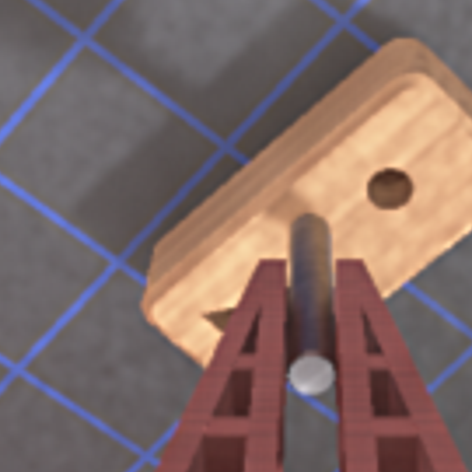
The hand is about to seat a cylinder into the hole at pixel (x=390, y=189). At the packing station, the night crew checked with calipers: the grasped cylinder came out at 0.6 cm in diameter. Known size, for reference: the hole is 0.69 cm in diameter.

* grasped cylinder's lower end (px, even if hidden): (310, 230)
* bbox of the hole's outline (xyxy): [366, 168, 414, 210]
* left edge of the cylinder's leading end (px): (291, 231)
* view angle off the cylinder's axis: 30 deg
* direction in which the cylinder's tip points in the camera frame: [-0.01, -0.35, 0.94]
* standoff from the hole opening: 2.5 mm
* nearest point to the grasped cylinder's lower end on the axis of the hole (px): (391, 197)
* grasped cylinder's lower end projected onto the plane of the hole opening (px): (310, 221)
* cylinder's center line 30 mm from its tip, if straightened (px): (310, 359)

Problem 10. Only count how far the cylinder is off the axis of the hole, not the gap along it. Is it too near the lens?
No

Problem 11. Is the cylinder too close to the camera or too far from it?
Too far

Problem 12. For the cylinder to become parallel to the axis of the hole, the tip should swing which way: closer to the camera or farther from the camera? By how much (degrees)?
0 deg

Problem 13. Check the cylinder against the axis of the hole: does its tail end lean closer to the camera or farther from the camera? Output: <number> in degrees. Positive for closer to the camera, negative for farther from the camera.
0
